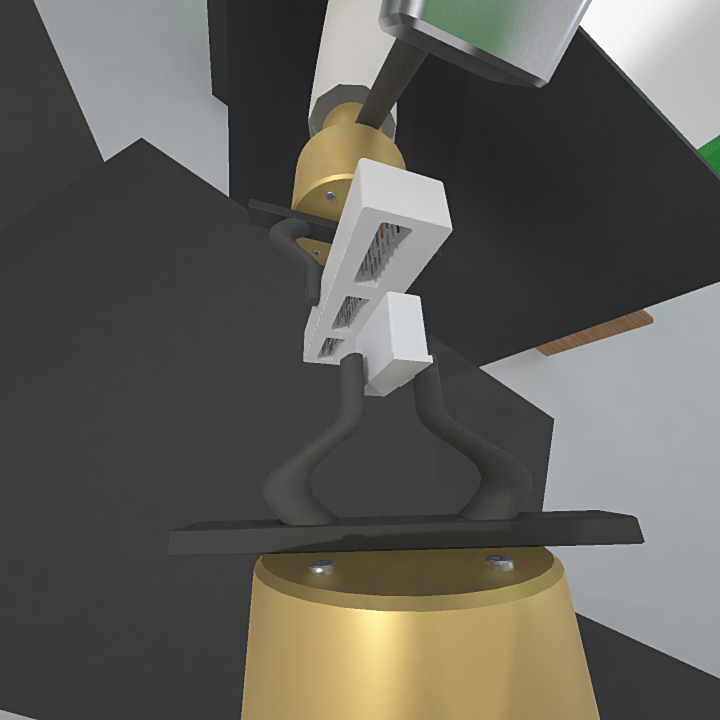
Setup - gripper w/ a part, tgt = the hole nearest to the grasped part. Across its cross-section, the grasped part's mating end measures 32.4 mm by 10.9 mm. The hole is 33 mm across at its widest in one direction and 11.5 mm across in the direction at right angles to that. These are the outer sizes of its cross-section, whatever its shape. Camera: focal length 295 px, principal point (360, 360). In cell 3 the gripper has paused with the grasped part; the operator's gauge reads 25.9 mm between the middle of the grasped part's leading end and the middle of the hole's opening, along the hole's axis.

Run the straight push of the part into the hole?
Yes. It's lined up and straight, so push it straight in.
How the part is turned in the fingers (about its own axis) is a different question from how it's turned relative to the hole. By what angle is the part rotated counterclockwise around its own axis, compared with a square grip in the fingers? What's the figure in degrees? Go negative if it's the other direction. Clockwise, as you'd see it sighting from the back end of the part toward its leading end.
-20
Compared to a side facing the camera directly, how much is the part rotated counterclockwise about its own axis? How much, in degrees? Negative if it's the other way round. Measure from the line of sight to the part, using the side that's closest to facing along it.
-25
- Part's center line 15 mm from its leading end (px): (386, 361)
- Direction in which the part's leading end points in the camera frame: [-0.04, -0.92, 0.38]
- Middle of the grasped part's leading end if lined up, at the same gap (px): (384, 320)
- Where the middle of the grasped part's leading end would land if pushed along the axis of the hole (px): (379, 260)
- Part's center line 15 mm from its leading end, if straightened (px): (386, 361)
